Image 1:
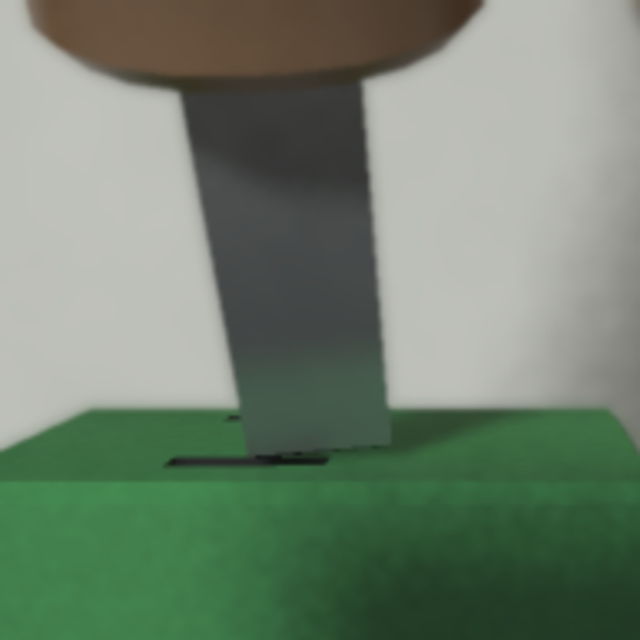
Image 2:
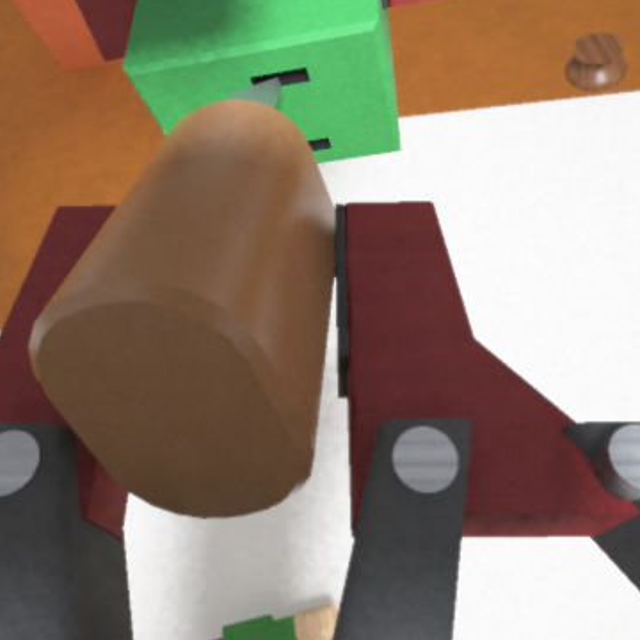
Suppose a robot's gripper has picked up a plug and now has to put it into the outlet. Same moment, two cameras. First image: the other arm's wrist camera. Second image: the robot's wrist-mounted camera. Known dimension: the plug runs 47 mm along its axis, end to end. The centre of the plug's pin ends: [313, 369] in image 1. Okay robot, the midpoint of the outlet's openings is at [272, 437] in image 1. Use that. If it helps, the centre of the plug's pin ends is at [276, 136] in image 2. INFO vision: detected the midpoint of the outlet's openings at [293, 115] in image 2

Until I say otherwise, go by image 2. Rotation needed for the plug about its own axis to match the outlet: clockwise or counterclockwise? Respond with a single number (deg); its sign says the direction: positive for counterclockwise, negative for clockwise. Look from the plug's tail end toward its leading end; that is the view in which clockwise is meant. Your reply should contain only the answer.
-8

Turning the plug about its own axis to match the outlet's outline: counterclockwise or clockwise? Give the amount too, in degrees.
8 deg clockwise

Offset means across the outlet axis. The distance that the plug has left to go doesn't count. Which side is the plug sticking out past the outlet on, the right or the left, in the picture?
left

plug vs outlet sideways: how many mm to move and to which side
2 mm, right

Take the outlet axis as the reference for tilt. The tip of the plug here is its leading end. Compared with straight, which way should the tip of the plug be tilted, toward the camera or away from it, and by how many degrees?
Toward the camera, 24°

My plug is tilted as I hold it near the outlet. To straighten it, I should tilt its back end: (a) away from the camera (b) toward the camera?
a

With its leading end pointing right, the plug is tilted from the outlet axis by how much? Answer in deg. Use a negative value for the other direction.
7

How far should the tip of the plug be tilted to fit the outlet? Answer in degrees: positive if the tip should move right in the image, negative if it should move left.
-7°

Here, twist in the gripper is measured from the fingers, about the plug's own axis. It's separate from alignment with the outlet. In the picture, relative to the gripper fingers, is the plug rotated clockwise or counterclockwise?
It's rotated counterclockwise.

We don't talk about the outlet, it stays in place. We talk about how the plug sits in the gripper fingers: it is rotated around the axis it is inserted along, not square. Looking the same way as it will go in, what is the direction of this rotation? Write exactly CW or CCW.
CCW
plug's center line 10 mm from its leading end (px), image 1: [284, 151]
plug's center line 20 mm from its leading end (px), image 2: [247, 216]
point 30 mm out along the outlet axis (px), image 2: [289, 327]
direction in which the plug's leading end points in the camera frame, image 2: [0.09, -0.55, 0.83]
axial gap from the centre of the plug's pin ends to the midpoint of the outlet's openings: 3 mm
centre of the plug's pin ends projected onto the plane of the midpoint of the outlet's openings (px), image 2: [276, 117]
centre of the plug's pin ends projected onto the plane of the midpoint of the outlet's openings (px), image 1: [317, 437]

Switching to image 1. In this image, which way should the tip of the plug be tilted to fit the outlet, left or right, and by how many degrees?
Left, 4 degrees

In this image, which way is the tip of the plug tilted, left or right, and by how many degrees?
Right, 4 degrees
